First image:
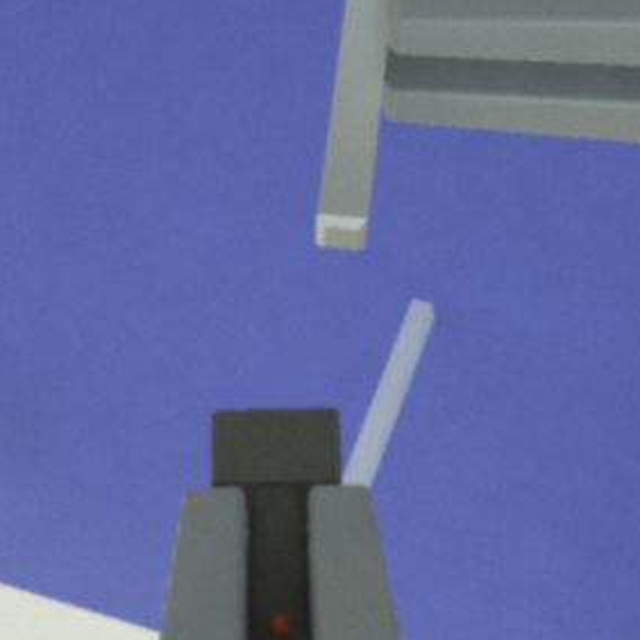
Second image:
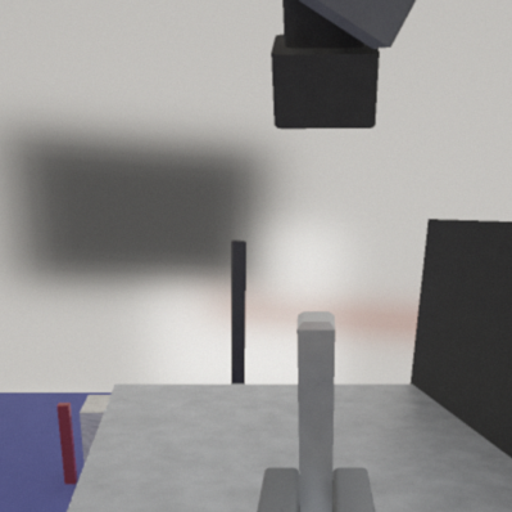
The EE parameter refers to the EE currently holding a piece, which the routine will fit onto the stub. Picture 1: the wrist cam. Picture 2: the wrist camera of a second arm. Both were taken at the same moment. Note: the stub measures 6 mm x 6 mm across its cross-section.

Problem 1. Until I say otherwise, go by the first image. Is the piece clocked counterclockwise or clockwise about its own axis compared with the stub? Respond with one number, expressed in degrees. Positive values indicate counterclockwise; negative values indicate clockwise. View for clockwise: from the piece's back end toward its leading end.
0.0
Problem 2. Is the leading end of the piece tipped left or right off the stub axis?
Left
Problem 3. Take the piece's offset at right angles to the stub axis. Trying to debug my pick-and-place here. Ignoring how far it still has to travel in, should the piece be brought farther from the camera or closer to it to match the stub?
Farther
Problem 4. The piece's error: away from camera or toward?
Toward the camera.
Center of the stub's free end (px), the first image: [340, 238]
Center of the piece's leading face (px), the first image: [275, 434]
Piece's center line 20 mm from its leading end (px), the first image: [279, 611]
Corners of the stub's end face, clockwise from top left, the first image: [324, 226], [358, 229], [356, 249], [323, 246]
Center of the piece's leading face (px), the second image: [324, 115]
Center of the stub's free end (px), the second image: [316, 316]
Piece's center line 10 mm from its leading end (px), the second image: [324, 28]
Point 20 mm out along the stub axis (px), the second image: [316, 180]
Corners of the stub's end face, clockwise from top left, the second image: [303, 311], [328, 311], [329, 321], [302, 321]
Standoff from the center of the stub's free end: 27.5 mm
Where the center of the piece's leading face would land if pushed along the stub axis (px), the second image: [323, 306]
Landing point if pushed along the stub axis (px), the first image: [304, 228]
